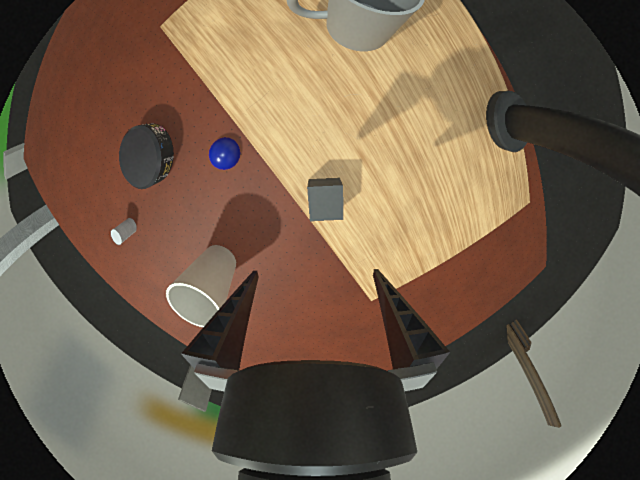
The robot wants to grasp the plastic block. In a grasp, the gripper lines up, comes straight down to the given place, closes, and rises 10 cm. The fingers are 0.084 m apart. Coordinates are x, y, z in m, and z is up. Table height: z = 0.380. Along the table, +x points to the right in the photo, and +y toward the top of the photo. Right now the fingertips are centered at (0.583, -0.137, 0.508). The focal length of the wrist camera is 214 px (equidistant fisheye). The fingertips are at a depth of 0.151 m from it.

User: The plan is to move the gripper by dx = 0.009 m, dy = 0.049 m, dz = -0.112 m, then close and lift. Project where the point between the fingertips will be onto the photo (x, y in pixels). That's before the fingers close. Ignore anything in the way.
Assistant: (324, 171)

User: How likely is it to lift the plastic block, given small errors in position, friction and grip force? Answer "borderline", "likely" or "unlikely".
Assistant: unlikely

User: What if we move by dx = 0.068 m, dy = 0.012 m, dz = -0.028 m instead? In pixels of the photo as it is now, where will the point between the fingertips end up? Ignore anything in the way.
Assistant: (397, 239)

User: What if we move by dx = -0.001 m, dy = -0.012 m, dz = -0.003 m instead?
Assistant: (314, 283)
